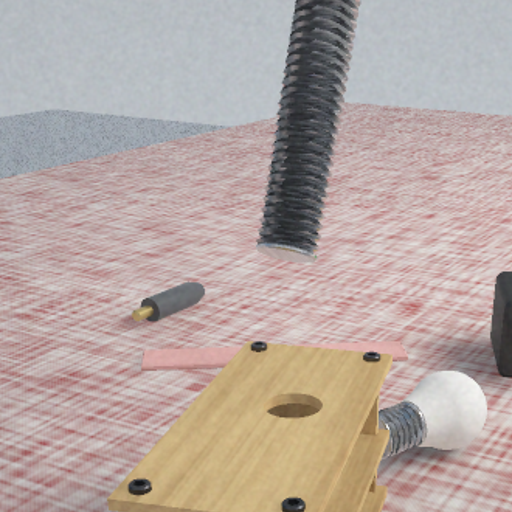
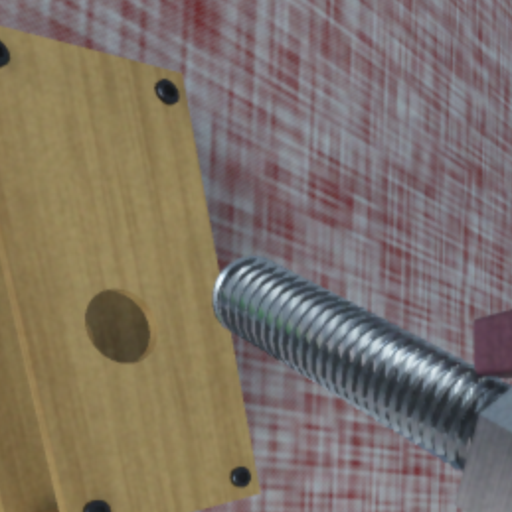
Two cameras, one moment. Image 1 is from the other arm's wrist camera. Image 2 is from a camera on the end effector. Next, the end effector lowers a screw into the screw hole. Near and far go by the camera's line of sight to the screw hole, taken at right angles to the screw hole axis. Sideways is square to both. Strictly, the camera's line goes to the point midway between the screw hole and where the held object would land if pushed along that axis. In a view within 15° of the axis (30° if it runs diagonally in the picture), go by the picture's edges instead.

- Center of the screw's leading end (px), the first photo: [286, 255]
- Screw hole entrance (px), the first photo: [293, 405]
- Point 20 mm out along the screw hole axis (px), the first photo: [291, 335]
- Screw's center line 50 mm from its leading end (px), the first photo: [320, 48]
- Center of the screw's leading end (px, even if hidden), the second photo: [247, 293]
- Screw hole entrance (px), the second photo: [122, 326]
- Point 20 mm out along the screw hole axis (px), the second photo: [179, 315]
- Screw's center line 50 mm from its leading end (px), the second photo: [435, 399]
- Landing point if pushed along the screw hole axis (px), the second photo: [123, 319]
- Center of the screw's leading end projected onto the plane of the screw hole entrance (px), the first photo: [290, 407]

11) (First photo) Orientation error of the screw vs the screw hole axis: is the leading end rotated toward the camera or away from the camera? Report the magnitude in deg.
Toward, 25°

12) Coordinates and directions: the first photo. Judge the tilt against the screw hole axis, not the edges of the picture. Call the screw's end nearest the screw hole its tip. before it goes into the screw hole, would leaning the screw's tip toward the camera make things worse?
yes

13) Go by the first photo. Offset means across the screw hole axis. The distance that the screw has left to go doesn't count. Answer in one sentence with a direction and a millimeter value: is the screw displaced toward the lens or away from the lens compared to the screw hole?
It is displaced 1.3 mm toward the lens.

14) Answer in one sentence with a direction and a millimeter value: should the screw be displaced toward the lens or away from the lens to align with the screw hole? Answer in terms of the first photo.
It should be displaced 1.3 mm away from the lens.

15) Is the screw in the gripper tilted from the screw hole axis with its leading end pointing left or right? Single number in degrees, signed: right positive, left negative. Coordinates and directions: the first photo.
-11

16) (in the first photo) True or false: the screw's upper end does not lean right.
false

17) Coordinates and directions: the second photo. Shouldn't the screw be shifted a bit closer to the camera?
Yes

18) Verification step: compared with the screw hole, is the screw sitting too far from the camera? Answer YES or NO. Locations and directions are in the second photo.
YES
